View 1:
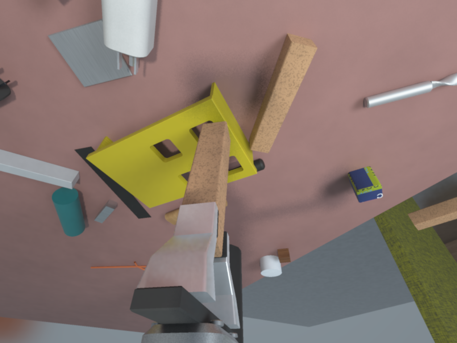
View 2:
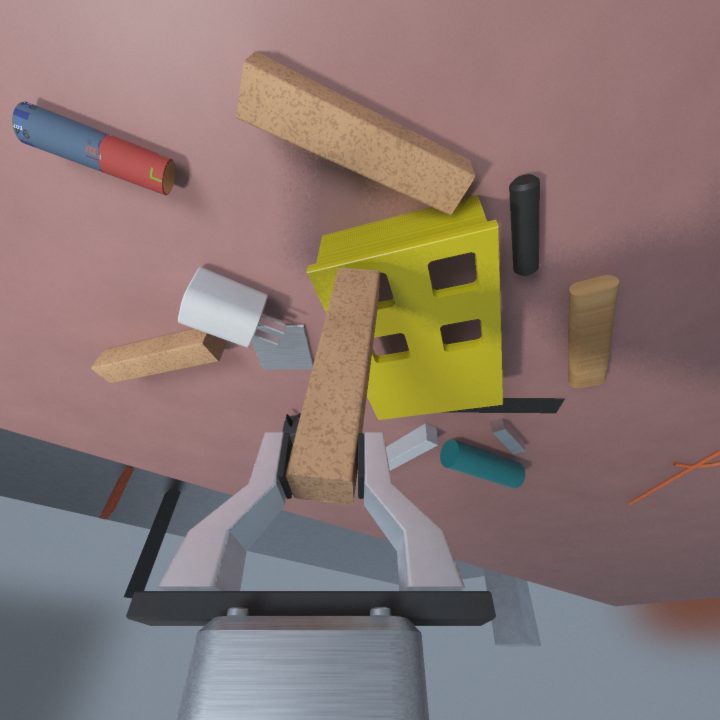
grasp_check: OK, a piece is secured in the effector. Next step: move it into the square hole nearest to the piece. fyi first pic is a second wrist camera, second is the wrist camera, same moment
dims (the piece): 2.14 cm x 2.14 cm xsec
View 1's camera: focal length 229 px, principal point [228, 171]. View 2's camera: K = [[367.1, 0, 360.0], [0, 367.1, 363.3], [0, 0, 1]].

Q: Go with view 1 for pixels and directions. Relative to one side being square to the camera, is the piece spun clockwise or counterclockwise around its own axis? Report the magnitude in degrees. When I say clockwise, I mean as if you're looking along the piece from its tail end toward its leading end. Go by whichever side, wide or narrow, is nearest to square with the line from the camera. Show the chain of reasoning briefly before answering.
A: Across its leading end, its midline runs from [204, 134] to [228, 131]
Square to the camera, that would run from [204, 131] to [228, 135]
So it's rolled about 20° counterclockwise
Answer: Counterclockwise, 20°
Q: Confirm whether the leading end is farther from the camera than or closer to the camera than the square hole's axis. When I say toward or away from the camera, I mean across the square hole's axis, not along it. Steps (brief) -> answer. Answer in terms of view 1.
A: View 1: leading end at [216, 133], square hole at [206, 134]
View 2: leading end at [358, 286], square hole at [369, 294]
Let g be the gap along the axis, d the offset away from view 1's camera, and s the offset to the right in view 1
s ≈ 9.0 mm
In view 1 it looks -2.5 mm out along the axis: 0.61 g + 0.79 d - 0.03 s = -2.5
In view 2 it looks -6.0 mm across the axis (right is positive): 0.95 d + 0.3 s = -6.0
Solving: g = 8.2 mm, d = -9.2 mm
Answer: Closer
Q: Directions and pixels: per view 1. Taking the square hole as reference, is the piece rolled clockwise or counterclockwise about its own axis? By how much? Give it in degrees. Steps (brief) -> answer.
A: Across its leading end, its midline runs from [204, 134] to [228, 131]
Matched to the square hole, that would run from [206, 137] to [227, 128]
So it's rolled about 17° clockwise
Answer: Clockwise, 17°
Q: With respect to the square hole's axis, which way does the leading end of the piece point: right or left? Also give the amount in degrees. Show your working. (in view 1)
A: Leading end at [216, 133]
50 mm back along its center line: [210, 172]
If it were straight, that would be at [212, 175]
The difference has a component of 2.7 px left
At about 1.4 px/mm, that's 2.7 / 1.4 = 1.9 mm
Its tail end leans asin(1.9 / 50) = 2° that way, so its leading end points right
Answer: Right, 2°
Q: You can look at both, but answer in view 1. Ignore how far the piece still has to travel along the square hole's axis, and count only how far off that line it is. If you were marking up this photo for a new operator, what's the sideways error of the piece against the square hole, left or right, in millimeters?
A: Right, 9.0 mm
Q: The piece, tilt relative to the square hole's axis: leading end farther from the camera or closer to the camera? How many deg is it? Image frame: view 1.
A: Farther, 3°
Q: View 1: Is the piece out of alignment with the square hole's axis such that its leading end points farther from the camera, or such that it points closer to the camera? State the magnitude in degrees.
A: Farther, 3°
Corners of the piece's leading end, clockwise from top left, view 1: [201, 124], [226, 121], [230, 142], [207, 144]
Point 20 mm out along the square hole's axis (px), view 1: [204, 148]
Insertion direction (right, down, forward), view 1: [0.02, -0.72, 0.69]
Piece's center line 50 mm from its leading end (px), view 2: [345, 358]
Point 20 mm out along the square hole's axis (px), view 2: [368, 318]
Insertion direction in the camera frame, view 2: [0.05, -0.76, 0.65]
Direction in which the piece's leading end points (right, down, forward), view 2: [0.11, -0.76, 0.64]
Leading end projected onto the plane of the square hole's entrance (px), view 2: [359, 276]
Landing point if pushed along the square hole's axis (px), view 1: [217, 127]
